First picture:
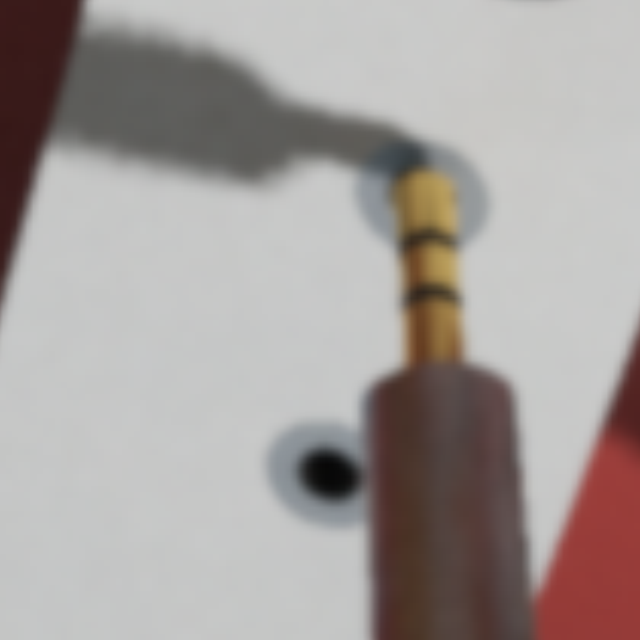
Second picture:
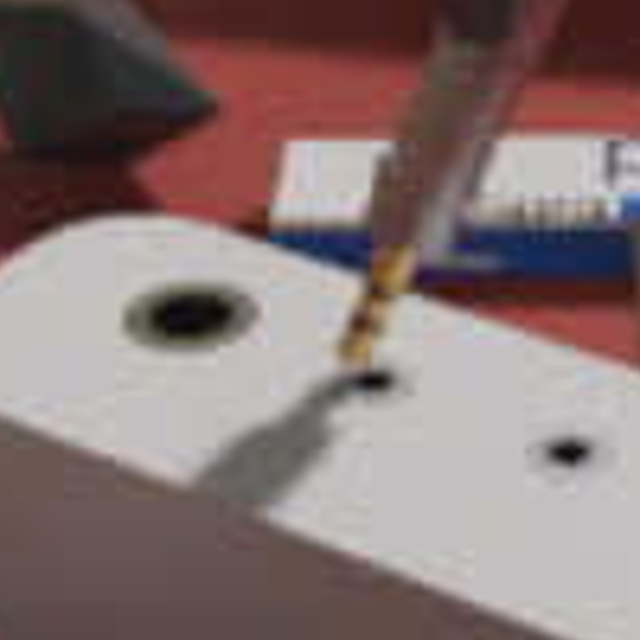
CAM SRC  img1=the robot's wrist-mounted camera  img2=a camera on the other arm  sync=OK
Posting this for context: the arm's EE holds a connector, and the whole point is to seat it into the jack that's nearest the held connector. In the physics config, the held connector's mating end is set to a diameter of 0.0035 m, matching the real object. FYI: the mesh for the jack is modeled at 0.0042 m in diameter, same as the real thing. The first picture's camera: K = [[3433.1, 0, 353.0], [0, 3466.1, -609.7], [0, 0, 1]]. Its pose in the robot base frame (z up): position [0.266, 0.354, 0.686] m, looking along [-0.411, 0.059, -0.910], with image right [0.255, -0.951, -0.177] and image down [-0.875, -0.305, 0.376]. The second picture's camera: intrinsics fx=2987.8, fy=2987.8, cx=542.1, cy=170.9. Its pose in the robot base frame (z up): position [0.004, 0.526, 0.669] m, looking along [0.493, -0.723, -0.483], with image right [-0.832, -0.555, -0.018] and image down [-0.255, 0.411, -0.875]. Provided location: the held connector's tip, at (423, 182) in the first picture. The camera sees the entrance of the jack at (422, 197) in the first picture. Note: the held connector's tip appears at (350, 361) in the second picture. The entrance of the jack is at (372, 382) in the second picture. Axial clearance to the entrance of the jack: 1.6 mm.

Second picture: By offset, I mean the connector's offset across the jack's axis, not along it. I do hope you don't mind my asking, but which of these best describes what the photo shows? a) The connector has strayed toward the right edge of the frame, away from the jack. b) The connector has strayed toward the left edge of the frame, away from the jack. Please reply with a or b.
b
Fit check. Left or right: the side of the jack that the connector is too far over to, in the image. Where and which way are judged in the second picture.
Left
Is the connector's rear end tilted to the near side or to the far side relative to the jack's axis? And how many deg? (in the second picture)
3° to the far side
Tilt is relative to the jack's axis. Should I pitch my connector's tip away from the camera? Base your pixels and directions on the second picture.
Yes.
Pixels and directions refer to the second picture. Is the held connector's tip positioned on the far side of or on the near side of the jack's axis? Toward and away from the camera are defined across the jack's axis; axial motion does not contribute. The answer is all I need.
far side
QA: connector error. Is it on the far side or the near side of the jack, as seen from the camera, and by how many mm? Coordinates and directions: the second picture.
Far side, 1 mm
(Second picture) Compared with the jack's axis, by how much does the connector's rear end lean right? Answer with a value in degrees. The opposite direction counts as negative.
24
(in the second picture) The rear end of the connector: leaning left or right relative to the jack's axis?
right
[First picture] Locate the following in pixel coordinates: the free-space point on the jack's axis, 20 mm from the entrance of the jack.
(362, 423)
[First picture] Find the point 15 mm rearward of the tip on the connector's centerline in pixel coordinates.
(439, 420)
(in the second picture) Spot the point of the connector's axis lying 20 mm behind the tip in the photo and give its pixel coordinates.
(432, 174)
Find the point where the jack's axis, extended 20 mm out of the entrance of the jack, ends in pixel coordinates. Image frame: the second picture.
(362, 189)
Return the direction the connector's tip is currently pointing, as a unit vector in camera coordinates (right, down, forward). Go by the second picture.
[-0.38, 0.84, 0.37]
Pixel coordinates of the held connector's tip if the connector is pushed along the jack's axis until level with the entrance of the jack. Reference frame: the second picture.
(350, 376)
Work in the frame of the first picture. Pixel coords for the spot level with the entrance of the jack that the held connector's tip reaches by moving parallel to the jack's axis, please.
(427, 165)
